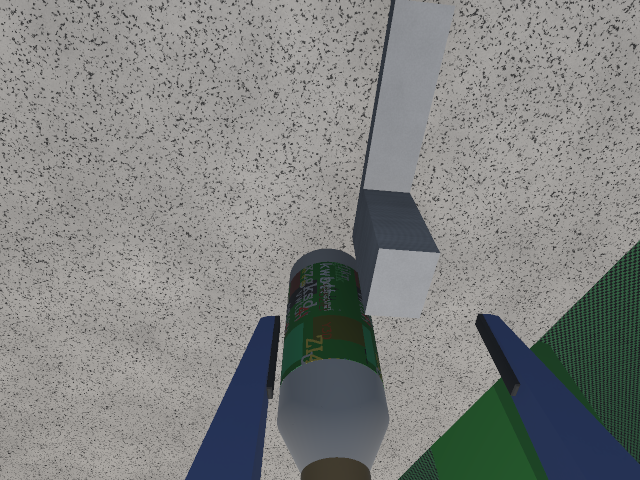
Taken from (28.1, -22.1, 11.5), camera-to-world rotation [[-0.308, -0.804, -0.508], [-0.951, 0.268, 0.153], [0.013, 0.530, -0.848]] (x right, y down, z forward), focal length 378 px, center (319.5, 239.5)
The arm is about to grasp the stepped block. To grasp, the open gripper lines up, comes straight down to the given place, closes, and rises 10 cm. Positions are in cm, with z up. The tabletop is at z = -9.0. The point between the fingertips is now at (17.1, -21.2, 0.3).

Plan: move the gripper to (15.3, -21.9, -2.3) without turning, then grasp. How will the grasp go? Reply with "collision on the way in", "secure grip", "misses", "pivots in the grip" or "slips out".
secure grip

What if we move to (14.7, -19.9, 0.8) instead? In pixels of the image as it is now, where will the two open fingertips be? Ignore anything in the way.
(272, 374) and (456, 372)

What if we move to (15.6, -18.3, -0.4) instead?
(232, 347) and (408, 345)

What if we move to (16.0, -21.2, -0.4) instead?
(290, 325) and (472, 323)

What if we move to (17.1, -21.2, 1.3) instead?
(277, 336) and (484, 334)
